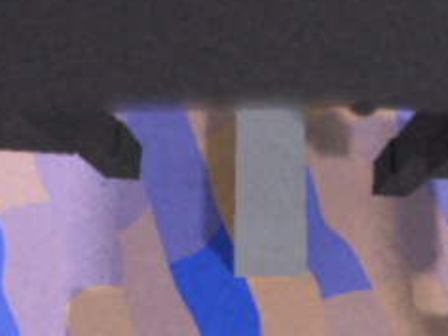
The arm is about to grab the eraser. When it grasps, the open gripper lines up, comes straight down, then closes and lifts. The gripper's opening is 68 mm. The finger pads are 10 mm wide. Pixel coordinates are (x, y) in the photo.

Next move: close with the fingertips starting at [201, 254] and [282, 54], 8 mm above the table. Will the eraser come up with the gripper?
No.
